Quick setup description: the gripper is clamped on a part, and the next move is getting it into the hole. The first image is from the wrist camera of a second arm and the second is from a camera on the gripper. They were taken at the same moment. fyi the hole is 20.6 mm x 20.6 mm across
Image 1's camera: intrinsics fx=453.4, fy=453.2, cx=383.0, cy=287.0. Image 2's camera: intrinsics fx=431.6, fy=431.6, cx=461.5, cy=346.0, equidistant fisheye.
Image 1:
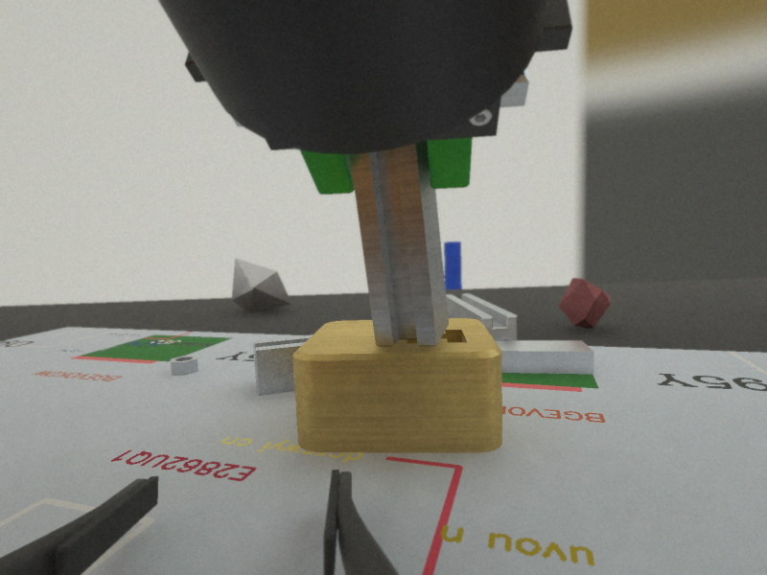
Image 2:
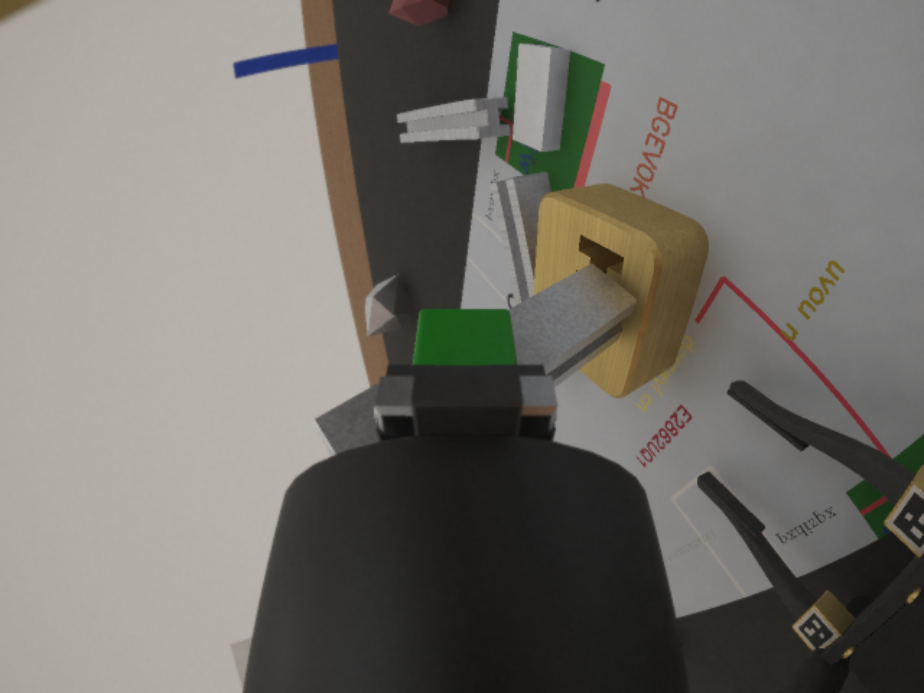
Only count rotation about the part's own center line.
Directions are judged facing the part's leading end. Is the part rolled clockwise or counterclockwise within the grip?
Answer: Counterclockwise
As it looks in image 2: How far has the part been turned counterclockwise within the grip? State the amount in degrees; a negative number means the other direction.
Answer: -11
